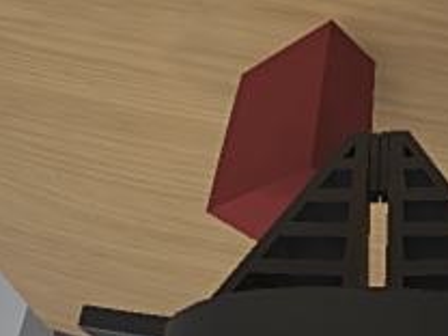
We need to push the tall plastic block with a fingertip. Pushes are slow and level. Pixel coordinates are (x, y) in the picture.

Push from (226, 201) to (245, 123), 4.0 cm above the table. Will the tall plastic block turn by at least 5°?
Yes.
